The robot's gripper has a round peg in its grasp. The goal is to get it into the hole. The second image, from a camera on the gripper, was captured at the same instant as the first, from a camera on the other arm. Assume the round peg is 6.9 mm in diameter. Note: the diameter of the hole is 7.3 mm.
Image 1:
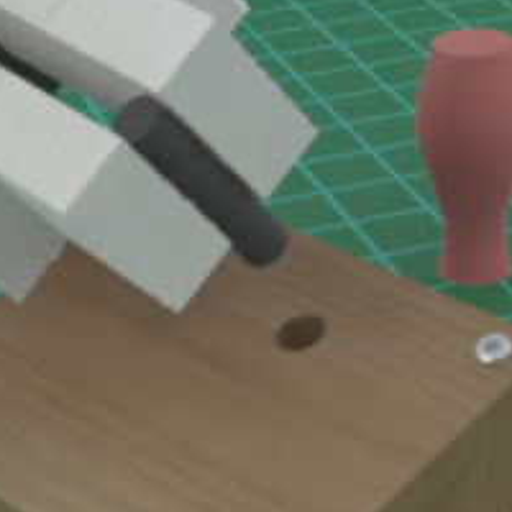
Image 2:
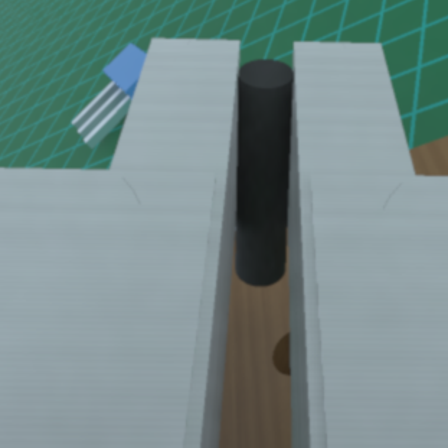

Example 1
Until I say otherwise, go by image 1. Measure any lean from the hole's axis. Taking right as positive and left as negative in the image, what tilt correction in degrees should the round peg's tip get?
-18°
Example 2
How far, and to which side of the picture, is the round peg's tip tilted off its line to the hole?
18° to the right
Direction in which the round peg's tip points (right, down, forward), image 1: [0.51, 0.44, 0.74]
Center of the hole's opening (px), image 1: (300,332)
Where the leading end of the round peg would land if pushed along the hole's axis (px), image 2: (296,351)
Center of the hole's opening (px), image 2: (296,351)
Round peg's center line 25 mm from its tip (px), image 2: (265,104)
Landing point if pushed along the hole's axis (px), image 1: (300,333)
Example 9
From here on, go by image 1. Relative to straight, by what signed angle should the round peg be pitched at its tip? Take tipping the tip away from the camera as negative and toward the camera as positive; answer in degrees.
+10°
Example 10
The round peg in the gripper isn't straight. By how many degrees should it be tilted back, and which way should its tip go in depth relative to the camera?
10°, tip toward the camera
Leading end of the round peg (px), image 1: (266,245)
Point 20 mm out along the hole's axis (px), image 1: (256,220)
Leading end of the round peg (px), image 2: (260,267)
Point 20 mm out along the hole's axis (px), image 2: (250,243)
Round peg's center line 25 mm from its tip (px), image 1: (156,139)
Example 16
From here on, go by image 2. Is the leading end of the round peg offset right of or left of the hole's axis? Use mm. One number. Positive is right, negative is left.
0.0
